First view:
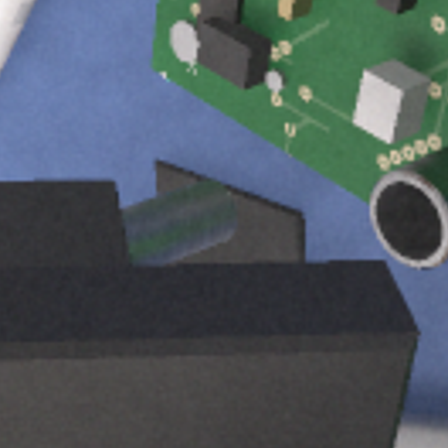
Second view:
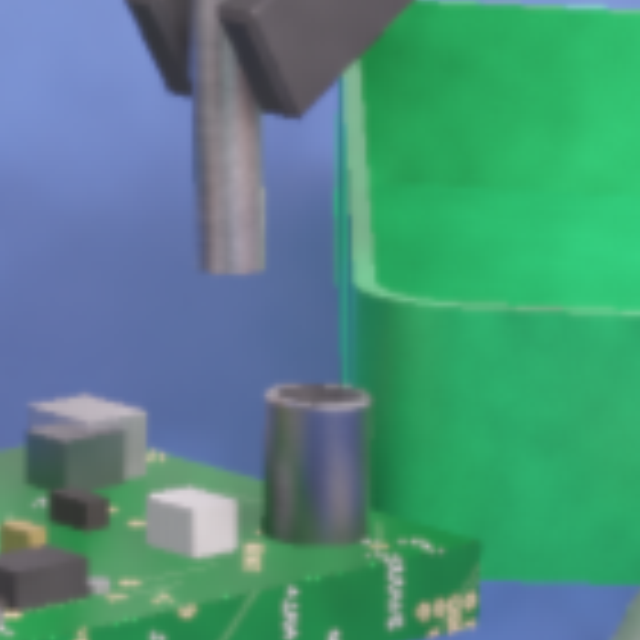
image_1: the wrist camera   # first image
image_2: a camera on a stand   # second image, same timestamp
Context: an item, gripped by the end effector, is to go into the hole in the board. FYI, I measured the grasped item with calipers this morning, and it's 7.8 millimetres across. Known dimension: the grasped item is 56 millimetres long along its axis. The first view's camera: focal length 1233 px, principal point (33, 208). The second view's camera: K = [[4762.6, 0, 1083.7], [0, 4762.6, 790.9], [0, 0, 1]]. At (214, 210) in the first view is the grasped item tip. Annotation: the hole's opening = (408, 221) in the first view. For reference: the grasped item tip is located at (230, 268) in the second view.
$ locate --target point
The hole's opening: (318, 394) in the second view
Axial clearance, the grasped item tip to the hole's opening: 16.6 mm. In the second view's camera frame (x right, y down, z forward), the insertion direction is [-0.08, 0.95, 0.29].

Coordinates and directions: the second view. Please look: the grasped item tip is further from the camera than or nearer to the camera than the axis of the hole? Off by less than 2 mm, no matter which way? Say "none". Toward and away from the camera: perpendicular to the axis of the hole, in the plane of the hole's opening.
Nearer
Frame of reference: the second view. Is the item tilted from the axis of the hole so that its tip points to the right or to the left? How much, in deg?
Right, 2 degrees
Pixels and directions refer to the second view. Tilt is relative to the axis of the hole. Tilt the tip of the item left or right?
Left
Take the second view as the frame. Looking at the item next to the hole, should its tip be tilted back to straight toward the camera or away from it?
Its tip should be tilted back away from the camera.
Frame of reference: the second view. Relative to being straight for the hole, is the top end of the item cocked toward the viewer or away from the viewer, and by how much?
Away from the viewer, 3°
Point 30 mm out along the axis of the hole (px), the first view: (222, 312)
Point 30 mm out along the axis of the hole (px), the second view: (326, 136)
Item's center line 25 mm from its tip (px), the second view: (225, 44)
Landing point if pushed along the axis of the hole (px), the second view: (226, 413)
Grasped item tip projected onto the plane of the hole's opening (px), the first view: (310, 168)
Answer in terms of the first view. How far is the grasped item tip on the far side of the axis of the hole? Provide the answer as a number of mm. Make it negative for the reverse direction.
+11.3
